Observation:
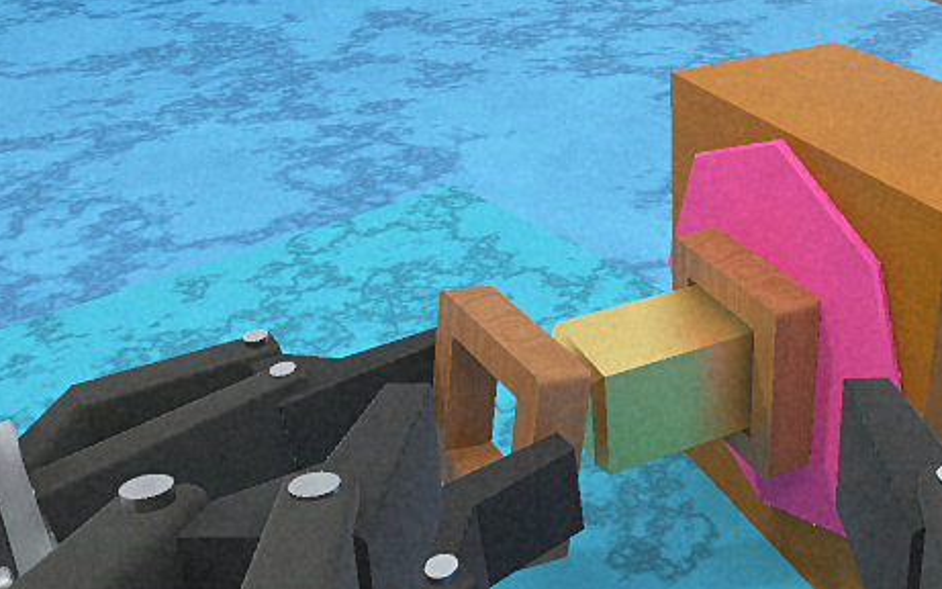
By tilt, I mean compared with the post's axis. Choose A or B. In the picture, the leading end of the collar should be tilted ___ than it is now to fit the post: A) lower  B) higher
B

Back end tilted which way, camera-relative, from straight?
Toward the camera.

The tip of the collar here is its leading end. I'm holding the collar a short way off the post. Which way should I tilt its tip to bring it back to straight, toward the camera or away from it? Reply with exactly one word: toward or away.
toward
